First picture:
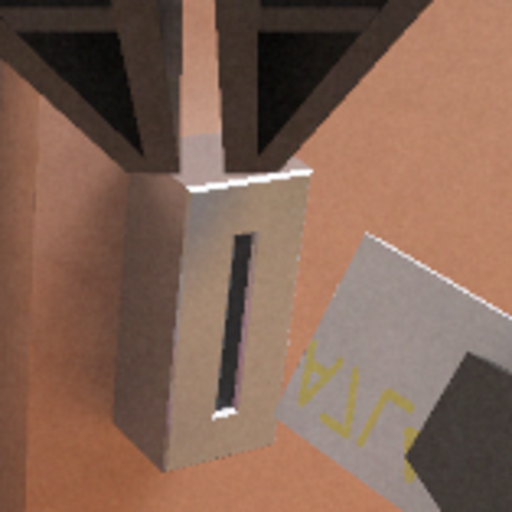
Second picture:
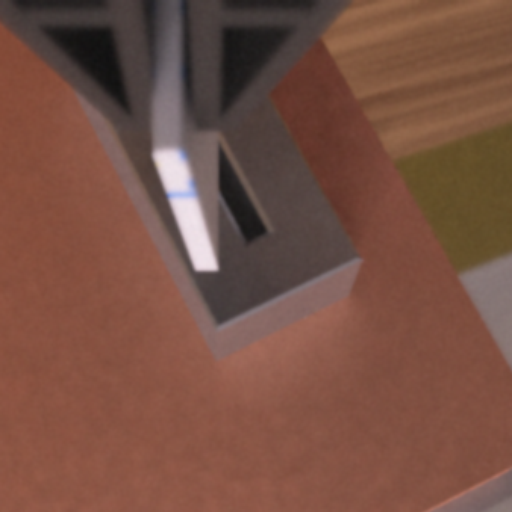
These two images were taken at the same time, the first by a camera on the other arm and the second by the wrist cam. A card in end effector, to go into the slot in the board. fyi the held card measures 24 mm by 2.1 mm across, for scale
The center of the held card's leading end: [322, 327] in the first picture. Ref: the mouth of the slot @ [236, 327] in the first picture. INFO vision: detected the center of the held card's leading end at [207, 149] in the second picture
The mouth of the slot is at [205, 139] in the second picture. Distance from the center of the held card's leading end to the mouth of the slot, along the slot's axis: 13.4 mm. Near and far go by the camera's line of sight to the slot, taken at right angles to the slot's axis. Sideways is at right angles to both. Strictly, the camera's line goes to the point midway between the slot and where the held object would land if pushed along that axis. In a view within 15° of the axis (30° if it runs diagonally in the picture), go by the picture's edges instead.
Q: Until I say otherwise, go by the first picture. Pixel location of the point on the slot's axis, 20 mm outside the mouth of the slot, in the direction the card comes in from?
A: [327, 404]
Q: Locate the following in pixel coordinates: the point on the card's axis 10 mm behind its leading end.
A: [378, 364]
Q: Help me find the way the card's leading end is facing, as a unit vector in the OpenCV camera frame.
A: [-0.61, -0.50, 0.61]
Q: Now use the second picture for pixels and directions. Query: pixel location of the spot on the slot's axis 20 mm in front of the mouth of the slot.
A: [203, 50]
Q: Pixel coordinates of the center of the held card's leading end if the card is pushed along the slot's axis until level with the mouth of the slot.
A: [207, 199]
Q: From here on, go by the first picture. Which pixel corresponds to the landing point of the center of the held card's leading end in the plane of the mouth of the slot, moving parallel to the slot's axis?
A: [261, 278]
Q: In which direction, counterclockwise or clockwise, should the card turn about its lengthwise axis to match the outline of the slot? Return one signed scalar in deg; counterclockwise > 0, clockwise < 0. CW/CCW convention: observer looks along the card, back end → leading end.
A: +27
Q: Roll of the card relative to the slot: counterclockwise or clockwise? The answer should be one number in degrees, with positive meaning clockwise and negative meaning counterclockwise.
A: +27
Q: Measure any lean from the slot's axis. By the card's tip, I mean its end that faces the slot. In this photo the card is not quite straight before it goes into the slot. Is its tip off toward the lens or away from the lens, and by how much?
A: Toward the lens, 4°
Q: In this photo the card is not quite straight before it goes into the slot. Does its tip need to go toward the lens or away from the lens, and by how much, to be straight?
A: Away from the lens, 4°
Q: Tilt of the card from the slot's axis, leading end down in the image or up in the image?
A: Down
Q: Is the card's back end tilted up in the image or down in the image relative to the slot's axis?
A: Up
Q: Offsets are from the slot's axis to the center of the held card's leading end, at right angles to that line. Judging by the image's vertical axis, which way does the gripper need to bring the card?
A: Down
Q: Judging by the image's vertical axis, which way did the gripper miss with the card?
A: Up
